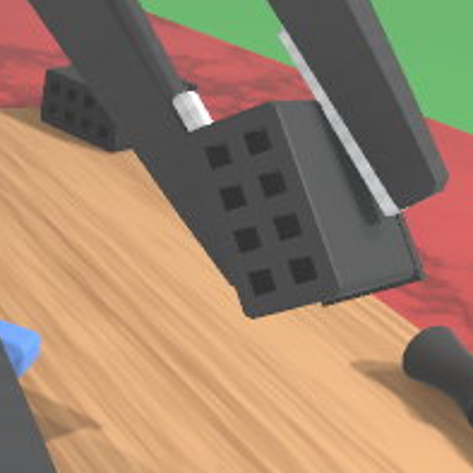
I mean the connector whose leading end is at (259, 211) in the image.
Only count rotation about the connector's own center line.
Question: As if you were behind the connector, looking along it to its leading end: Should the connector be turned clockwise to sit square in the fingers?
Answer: yes

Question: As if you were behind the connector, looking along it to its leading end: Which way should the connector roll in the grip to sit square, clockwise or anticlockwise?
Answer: clockwise

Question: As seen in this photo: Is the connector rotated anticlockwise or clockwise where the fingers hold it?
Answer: clockwise

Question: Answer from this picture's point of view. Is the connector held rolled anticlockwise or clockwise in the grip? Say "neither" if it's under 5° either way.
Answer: clockwise
